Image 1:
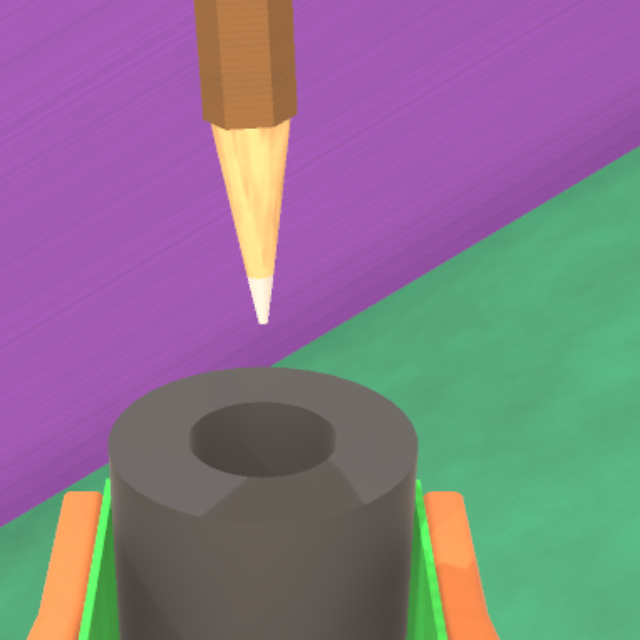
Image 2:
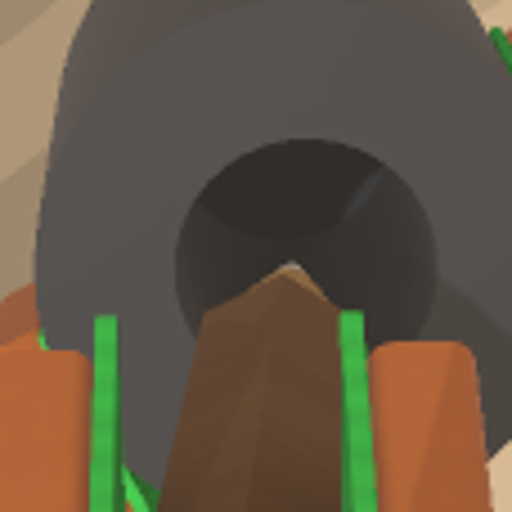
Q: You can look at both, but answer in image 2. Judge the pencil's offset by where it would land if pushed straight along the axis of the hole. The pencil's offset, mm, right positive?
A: -1.0 mm

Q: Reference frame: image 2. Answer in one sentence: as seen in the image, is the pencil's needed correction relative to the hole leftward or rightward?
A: Its needed correction is rightward.

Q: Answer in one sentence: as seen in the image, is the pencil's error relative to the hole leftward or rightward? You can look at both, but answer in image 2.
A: Its error is leftward.

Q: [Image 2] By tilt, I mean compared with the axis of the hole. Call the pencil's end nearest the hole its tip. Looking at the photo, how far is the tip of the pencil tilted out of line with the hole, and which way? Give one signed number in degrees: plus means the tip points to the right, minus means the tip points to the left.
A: 4°

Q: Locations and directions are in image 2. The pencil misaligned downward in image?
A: No
